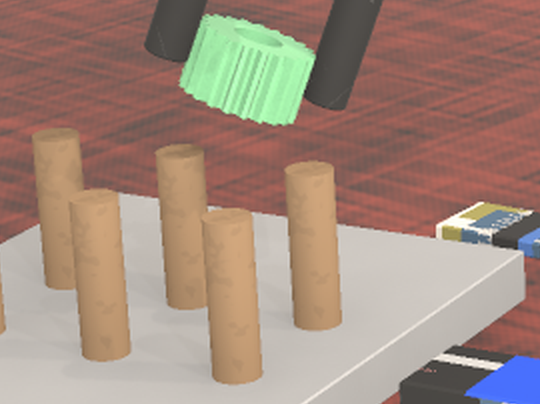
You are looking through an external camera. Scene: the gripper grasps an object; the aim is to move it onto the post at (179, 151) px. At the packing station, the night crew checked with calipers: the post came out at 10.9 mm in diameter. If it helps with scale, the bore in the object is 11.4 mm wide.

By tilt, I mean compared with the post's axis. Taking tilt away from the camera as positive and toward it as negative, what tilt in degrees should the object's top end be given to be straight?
-2°
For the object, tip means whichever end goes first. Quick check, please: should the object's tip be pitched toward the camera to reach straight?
No
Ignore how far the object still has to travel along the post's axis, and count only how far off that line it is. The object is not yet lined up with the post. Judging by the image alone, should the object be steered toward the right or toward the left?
Toward the left
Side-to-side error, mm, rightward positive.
13.7 mm
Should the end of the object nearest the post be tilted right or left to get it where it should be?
right
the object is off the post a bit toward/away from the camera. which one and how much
toward, 3.1 mm
